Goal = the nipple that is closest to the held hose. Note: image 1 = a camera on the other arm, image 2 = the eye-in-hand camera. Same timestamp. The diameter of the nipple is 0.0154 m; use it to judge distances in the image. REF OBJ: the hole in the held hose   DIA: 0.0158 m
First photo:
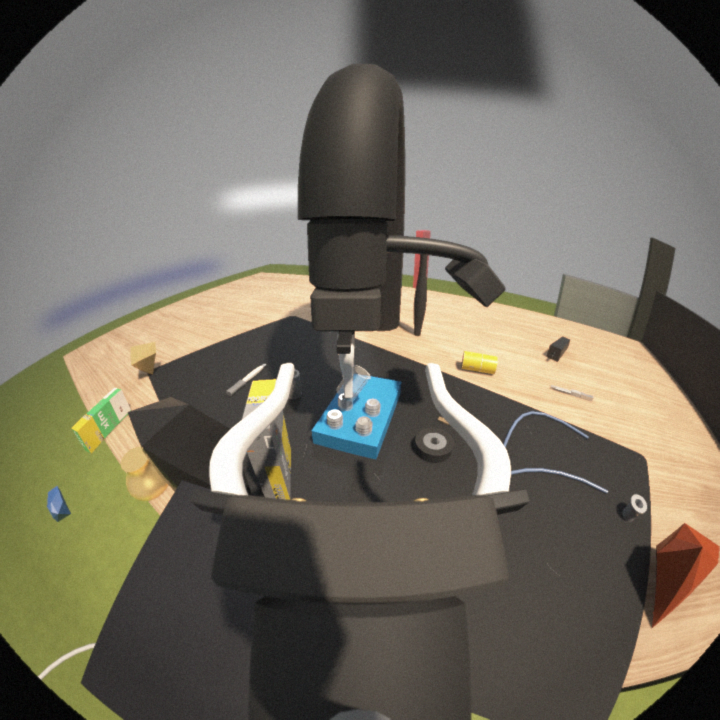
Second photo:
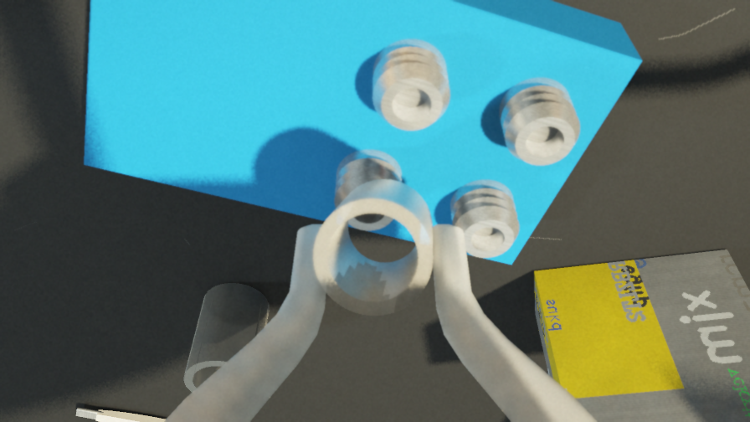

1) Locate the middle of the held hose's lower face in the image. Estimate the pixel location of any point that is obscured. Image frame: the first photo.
(345, 394)
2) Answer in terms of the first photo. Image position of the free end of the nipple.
(345, 396)
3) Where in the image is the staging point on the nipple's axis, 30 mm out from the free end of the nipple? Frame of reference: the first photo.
(344, 371)
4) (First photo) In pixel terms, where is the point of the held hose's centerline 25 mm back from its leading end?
(358, 375)
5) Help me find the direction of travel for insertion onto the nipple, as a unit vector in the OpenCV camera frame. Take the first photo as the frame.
[-0.01, 0.87, 0.49]
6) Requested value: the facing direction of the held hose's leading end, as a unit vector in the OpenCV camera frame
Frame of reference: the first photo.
[-0.54, 0.77, 0.35]
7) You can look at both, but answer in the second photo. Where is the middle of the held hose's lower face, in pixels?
(384, 227)
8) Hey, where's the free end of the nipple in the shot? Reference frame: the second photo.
(368, 210)
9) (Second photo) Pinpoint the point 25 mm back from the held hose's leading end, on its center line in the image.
(374, 252)
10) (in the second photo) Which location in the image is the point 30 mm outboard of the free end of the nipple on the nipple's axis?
(366, 315)
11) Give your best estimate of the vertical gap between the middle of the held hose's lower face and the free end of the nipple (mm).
5.5 mm
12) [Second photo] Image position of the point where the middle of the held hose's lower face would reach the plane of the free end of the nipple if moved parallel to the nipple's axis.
(384, 210)
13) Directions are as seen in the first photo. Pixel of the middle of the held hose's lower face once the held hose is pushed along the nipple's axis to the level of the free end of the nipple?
(345, 398)
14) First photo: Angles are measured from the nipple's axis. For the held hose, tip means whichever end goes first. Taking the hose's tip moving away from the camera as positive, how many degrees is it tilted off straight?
-2.6°
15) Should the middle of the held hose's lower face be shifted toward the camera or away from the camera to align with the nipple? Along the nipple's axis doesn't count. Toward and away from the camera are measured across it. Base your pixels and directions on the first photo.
away
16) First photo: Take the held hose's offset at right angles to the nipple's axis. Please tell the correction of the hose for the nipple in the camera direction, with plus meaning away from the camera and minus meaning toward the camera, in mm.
+3.5 mm
